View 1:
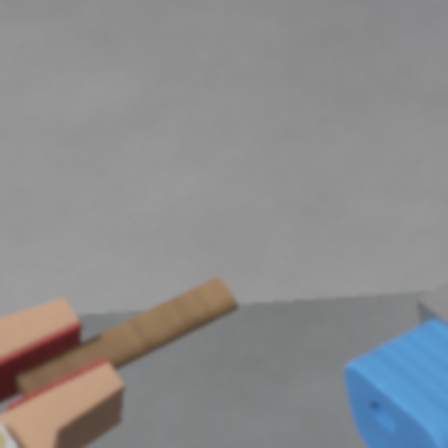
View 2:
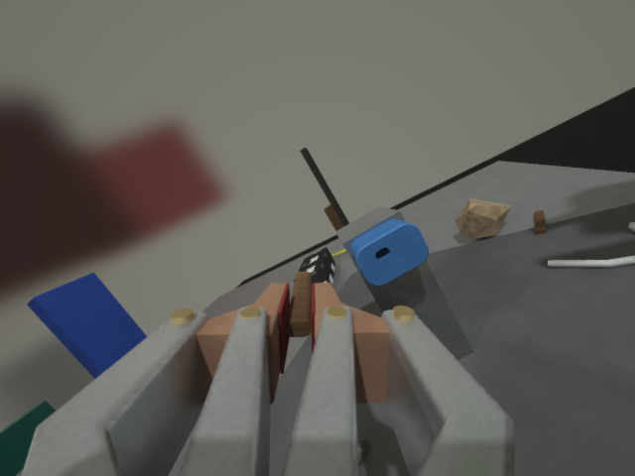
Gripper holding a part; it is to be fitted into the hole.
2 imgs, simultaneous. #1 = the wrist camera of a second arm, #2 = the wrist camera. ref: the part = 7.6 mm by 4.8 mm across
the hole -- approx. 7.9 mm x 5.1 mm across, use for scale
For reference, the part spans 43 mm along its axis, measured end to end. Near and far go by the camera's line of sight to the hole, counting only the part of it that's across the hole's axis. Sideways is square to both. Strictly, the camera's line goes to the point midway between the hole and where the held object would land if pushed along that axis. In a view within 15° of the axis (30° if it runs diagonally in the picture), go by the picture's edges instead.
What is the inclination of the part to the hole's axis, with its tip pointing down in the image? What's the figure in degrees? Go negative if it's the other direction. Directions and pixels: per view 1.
-1
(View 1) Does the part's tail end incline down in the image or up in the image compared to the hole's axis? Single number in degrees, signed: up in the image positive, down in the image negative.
-1
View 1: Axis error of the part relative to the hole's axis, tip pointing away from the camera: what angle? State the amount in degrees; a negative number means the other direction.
+1
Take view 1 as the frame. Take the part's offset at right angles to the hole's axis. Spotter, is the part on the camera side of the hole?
No
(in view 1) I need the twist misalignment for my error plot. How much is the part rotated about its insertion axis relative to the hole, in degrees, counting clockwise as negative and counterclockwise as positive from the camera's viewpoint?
-31°
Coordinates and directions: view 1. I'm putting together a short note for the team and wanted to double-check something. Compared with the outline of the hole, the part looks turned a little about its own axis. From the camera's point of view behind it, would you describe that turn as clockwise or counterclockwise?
Clockwise
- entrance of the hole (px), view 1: (383, 417)
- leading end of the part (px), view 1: (227, 293)
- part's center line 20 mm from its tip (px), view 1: (136, 338)
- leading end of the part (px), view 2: (303, 276)
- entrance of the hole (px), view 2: (382, 253)
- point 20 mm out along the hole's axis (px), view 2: (397, 266)
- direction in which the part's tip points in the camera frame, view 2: [-0.03, -0.18, 0.98]
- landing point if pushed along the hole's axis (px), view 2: (304, 270)
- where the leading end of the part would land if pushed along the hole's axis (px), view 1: (264, 275)
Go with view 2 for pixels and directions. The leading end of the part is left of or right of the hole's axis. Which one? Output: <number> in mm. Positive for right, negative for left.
-39.4
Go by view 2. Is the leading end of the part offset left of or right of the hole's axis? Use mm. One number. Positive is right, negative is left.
-39.4
